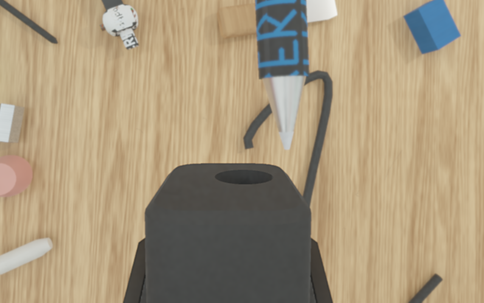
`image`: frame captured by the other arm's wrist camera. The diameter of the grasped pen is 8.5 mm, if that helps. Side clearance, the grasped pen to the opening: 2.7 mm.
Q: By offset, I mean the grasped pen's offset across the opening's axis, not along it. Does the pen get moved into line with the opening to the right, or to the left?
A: left
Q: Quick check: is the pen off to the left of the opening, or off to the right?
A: It's off to the right.
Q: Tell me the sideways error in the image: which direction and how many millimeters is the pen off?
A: Right, 8.5 mm
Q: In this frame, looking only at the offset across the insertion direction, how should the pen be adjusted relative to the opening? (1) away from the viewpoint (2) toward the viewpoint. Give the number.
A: 1
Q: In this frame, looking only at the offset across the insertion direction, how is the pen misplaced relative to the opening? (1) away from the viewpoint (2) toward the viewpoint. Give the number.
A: 2
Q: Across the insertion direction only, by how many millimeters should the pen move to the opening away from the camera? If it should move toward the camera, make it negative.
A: +22.8 mm
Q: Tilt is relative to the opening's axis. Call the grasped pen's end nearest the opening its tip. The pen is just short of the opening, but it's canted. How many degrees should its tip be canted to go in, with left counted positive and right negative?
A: +3°
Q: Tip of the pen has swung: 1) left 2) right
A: 2
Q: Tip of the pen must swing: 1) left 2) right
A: 1
